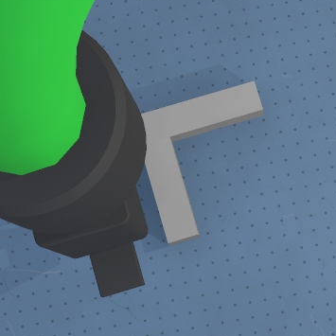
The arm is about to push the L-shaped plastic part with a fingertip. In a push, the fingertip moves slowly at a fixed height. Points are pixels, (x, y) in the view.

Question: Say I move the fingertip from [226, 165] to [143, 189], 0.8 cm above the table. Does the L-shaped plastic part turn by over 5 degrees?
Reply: Yes.
